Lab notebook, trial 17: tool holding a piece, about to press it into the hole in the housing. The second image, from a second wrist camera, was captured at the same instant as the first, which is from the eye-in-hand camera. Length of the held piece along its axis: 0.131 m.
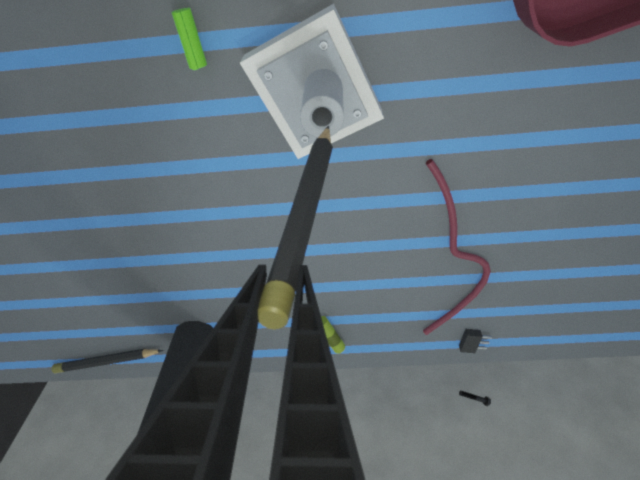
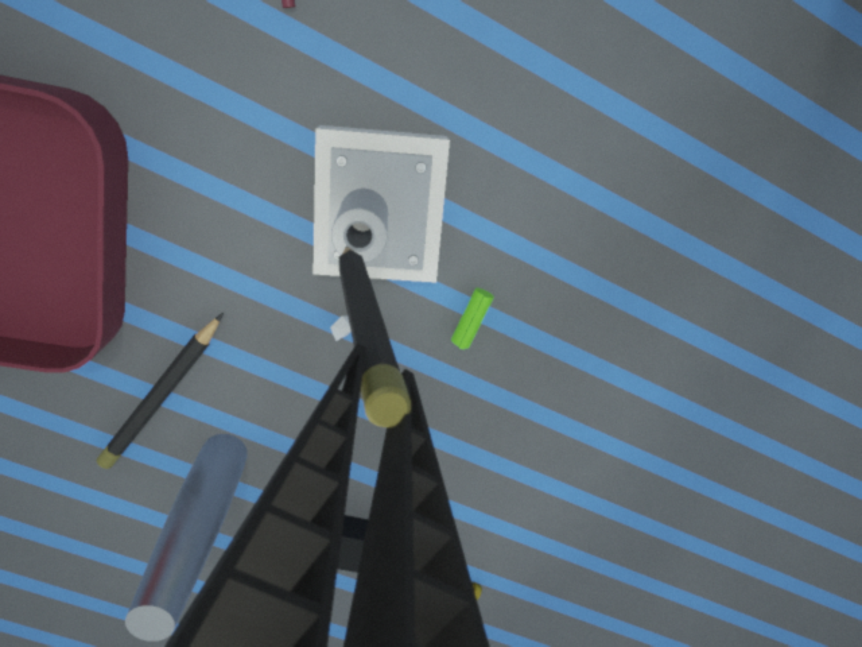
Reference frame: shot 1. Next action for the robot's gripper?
Tilt the piece's back end 7.2° right and 3.9° towards the camera, pivoting on its leading end. Move the piece 3.5 mm left and 2.4 mm away from the camera. Then guide it straight in.
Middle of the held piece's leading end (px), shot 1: [328, 126]
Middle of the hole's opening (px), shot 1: [322, 117]
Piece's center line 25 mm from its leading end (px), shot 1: [321, 150]
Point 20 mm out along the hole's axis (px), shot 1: [321, 132]
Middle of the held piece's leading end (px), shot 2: [346, 247]
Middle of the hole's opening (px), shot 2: [359, 236]
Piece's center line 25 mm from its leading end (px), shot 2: [351, 265]
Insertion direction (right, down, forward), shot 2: [-0.05, -0.38, 0.92]
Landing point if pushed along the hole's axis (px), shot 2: [349, 236]
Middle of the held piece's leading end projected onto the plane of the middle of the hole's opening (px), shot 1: [328, 113]
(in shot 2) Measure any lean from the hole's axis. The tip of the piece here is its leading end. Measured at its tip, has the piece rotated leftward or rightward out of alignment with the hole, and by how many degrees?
Leftward, 8.1°
